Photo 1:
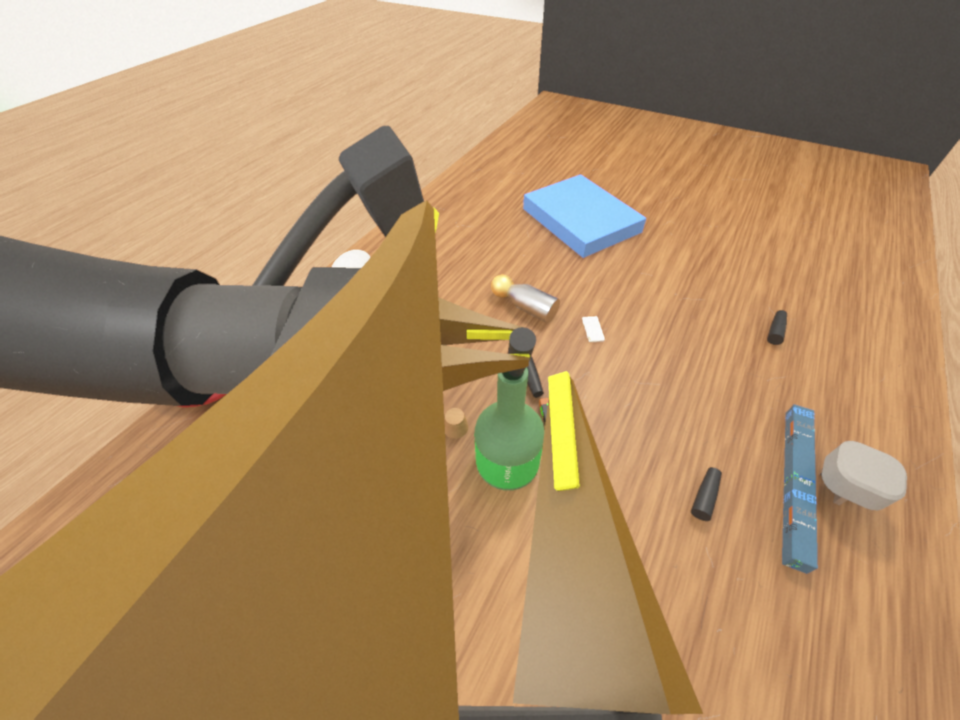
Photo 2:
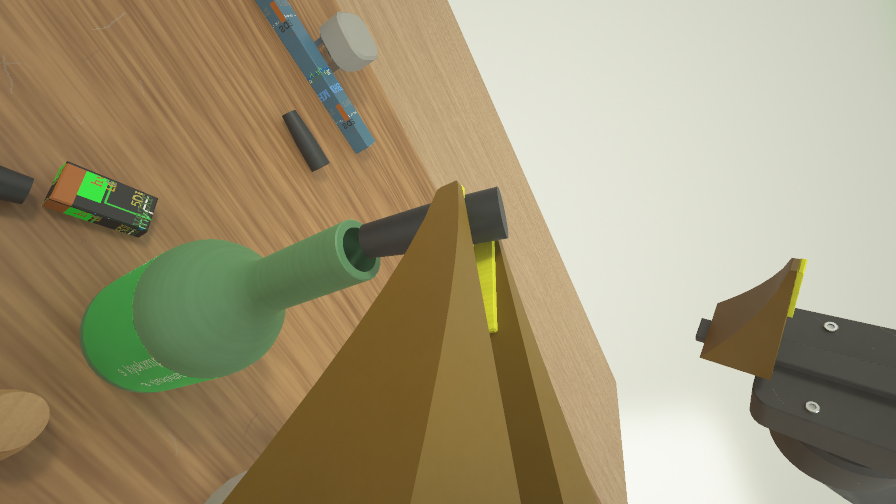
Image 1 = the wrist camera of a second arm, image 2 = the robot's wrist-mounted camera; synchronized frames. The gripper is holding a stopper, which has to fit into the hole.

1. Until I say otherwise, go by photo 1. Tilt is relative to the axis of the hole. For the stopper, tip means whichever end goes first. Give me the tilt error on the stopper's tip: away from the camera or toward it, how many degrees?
Away from the camera, 14.9°
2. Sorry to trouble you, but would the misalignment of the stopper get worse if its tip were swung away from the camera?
Yes
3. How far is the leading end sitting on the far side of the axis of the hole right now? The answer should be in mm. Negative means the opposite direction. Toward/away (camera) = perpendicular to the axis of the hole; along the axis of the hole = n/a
0
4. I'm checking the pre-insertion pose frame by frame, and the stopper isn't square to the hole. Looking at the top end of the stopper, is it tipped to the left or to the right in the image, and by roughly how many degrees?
To the right, about 3.5°
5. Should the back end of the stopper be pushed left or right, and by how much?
Left, 3.5°
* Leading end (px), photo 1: [516, 369]
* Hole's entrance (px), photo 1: [512, 371]
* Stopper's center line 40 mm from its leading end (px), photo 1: [522, 339]
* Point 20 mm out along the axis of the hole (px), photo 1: [513, 350]
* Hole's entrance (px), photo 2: [360, 249]
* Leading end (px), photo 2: [367, 241]
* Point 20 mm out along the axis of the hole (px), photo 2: [415, 227]
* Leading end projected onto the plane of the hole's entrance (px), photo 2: [361, 243]
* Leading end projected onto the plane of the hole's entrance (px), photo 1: [515, 371]
